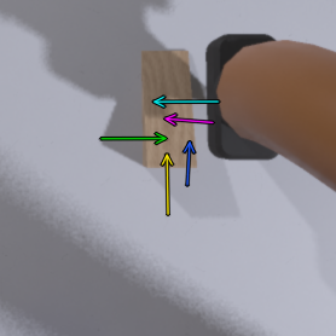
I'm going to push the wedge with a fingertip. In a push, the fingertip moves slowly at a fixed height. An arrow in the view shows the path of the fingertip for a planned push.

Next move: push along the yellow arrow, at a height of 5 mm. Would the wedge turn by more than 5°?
No.

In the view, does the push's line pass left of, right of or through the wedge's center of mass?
Through it

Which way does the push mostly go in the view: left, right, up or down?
up

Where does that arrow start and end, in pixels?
From [168, 214] to [167, 154]
